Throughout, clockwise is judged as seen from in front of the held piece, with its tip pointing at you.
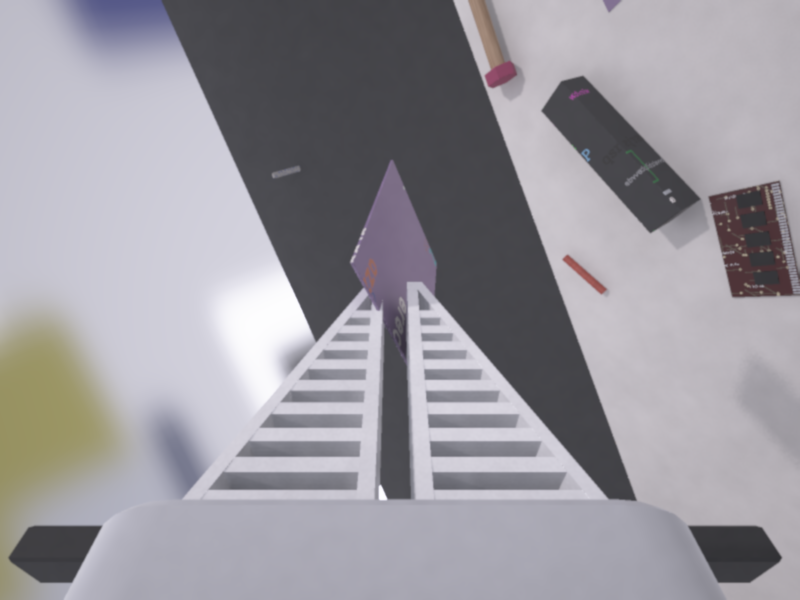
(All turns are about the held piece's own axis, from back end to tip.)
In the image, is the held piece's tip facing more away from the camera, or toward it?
away

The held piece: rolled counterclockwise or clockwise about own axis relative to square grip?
clockwise

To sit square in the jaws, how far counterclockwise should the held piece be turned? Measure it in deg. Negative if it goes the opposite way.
23.5
